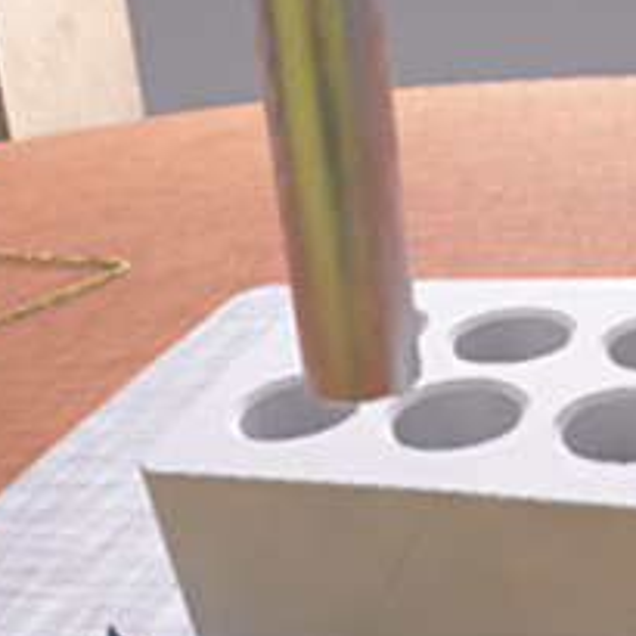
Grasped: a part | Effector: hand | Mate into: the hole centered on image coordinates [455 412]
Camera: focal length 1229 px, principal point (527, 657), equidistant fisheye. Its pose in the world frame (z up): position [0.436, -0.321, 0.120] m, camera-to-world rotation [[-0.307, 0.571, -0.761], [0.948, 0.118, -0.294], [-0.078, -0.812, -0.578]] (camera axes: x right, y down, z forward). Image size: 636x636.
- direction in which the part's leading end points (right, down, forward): [0.06, 0.81, 0.58]
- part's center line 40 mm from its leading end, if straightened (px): (306, 79)
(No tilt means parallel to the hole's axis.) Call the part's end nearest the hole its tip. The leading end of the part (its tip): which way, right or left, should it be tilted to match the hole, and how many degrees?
Right, 3°
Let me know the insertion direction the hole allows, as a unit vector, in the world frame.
[-0.09, 0.00, -1.00]
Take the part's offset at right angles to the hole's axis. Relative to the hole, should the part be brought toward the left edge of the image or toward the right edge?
It should be brought toward the right edge.
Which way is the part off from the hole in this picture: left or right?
left
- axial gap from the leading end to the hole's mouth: 13.3 mm
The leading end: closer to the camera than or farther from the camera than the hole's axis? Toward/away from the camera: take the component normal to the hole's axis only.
closer
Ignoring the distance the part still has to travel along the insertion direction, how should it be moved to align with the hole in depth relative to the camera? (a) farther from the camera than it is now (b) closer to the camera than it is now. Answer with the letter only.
a
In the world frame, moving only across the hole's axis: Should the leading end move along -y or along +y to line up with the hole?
+y
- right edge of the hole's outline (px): (521, 400)
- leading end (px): (364, 384)
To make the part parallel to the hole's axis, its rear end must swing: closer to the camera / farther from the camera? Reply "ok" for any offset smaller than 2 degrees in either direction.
closer
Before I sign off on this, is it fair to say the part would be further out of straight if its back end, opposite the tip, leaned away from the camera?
Yes
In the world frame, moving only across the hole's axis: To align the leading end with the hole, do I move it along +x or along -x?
-x
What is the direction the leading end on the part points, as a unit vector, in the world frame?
[0.01, -0.01, -1.00]
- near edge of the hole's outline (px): (462, 444)
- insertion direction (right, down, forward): [0.10, 0.76, 0.64]
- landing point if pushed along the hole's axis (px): (381, 472)
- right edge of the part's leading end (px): (417, 377)
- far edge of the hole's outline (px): (448, 382)
